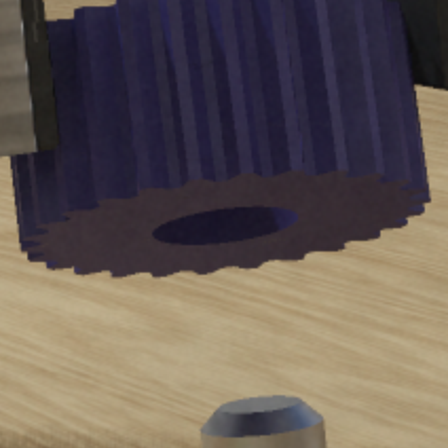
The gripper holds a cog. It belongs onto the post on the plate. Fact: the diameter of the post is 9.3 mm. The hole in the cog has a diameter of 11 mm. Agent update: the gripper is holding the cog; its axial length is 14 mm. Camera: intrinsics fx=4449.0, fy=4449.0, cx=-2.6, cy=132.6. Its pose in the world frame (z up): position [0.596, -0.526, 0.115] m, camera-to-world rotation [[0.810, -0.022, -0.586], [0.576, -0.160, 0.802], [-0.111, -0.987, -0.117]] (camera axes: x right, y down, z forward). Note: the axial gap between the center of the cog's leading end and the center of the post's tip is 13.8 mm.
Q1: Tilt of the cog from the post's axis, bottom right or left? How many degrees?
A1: 1 degree right
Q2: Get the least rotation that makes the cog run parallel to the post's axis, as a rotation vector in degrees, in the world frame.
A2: [17, 13, 0]
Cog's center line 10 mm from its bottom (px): (209, 97)
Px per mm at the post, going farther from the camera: 2.4
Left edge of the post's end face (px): (217, 408)
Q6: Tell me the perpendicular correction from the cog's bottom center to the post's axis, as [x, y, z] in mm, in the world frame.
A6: [0.5, 1.3, 0.0]
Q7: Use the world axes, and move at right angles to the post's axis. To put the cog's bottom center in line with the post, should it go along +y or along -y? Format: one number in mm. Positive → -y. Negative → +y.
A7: -1.3
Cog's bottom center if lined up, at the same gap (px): (240, 222)
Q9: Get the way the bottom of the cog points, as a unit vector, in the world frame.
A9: [0.22, -0.30, -0.93]
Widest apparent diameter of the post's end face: 84 px
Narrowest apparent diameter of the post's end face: 15 px
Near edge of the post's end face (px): (260, 411)
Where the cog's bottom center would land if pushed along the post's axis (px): (244, 407)
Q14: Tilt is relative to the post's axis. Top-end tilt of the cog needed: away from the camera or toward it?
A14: The top end needs tilting 22° toward the camera.
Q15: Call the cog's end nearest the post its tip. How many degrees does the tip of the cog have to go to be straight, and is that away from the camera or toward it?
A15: 22°, away from the camera
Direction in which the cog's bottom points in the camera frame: [0.11, 0.96, -0.26]
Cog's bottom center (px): (225, 226)
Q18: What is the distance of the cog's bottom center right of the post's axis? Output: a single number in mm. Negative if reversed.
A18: -1.1
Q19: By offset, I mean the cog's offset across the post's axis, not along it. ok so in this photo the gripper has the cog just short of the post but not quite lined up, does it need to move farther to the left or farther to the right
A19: farther to the right
